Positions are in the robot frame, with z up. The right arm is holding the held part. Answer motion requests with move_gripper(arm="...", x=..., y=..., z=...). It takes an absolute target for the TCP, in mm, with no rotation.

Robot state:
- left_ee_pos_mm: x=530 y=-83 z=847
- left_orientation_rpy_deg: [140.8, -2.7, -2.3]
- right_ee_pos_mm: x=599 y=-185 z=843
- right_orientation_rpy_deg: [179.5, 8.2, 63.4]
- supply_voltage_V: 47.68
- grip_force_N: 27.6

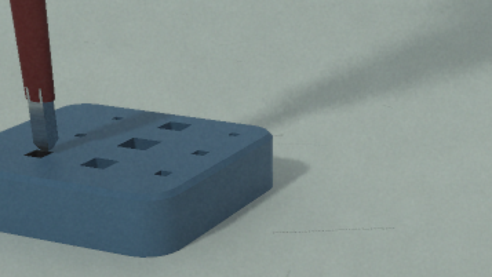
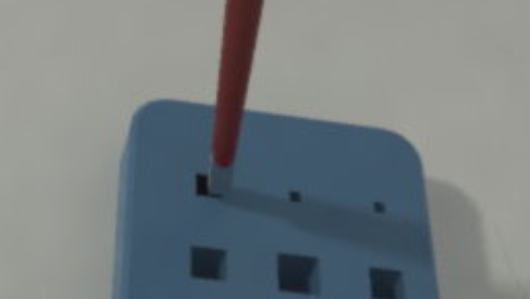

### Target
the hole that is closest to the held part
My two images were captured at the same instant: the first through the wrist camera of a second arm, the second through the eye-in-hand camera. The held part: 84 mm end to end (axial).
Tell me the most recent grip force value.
27.6 N
